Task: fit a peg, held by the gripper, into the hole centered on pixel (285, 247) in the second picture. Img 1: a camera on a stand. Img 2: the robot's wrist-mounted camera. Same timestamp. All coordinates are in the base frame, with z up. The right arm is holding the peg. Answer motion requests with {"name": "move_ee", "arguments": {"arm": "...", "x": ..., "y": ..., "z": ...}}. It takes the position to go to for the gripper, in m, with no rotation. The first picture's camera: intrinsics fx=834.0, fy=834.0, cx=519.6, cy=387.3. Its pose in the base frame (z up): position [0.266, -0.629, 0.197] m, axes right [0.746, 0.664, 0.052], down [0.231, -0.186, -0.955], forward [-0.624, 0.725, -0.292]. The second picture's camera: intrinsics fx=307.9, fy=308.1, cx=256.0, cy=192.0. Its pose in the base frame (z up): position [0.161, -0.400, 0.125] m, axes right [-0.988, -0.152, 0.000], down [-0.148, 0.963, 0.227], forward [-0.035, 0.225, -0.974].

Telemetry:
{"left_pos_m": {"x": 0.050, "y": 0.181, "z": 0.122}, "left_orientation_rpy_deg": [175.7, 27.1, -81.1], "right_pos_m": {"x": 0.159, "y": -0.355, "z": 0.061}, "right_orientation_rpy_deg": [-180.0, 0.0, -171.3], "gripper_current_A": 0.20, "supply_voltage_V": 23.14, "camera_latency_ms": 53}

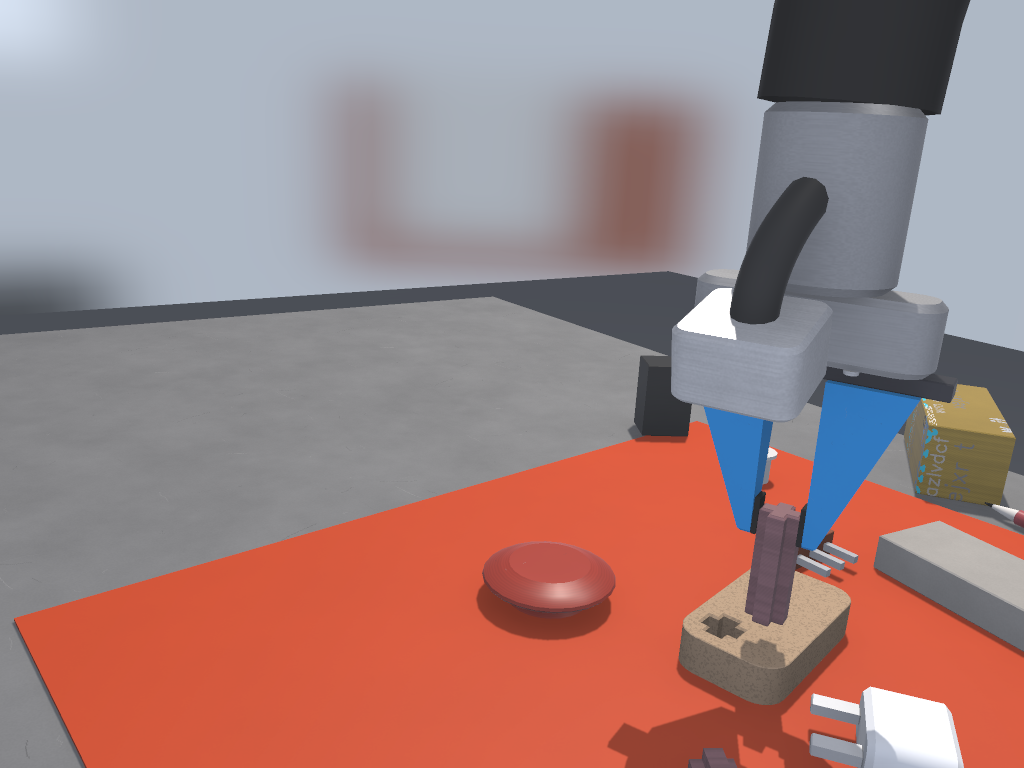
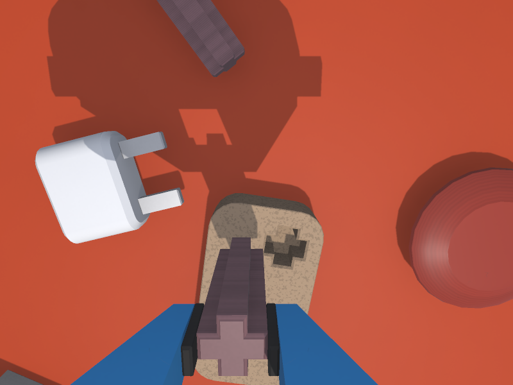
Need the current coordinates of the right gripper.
{"x": 0.159, "y": -0.355, "z": 0.061}

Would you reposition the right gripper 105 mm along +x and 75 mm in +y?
{"name": "move_ee", "arguments": {"arm": "right", "x": 0.264, "y": -0.280, "z": 0.061}}
